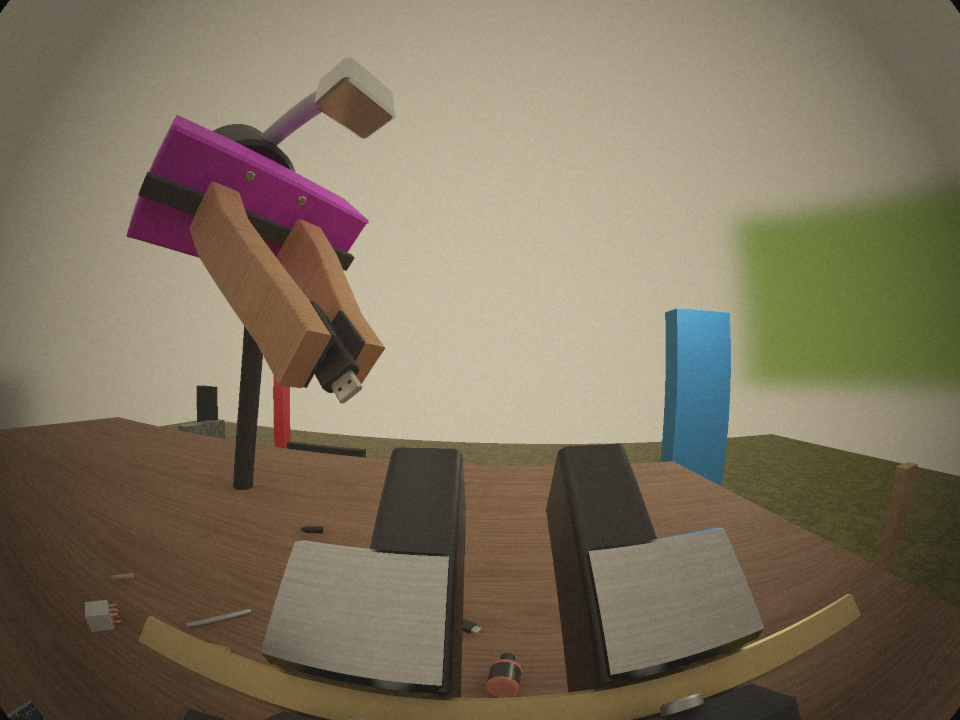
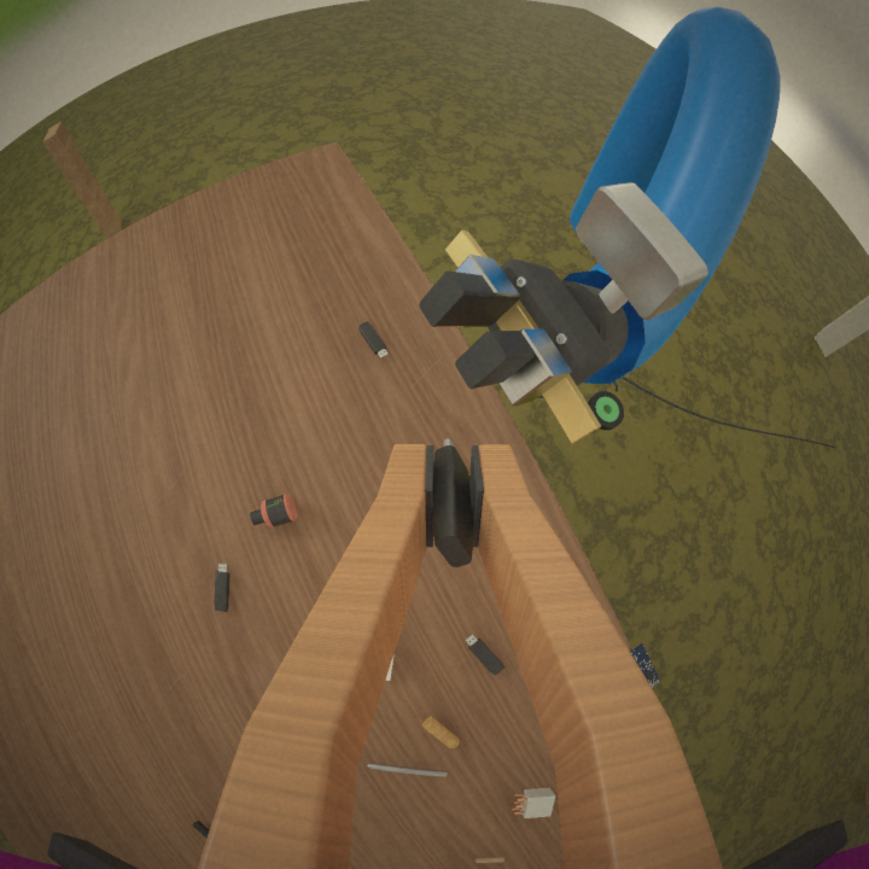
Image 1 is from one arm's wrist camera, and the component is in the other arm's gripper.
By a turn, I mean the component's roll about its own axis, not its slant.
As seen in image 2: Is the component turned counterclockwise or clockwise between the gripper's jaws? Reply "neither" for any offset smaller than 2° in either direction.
Counterclockwise
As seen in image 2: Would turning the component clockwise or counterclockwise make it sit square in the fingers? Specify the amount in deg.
27° clockwise
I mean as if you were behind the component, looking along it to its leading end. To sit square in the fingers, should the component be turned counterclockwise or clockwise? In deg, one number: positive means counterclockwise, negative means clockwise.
-27
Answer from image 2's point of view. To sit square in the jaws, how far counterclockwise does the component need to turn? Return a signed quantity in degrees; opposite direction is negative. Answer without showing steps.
-27
